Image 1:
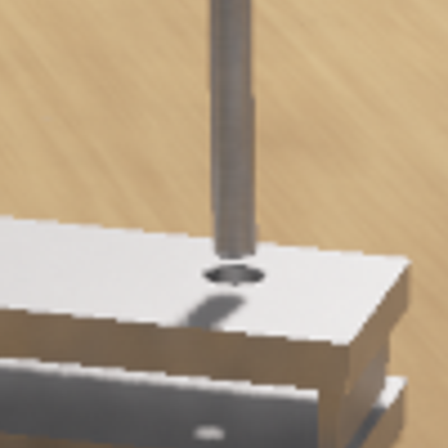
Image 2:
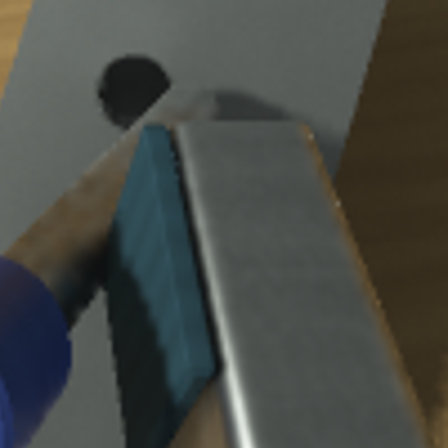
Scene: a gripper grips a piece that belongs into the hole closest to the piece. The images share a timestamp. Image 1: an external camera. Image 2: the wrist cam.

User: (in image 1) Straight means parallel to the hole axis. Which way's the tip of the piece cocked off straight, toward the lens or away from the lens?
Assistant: Toward
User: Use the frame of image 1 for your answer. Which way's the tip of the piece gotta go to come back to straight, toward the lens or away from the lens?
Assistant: Away
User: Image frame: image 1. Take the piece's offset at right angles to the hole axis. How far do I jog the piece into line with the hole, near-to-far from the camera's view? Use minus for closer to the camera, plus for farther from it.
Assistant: +6 mm
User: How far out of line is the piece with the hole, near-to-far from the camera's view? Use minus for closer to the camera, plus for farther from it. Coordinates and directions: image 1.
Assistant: -6 mm
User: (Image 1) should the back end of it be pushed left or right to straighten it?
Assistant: right
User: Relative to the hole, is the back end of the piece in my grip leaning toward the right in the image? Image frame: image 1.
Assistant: No
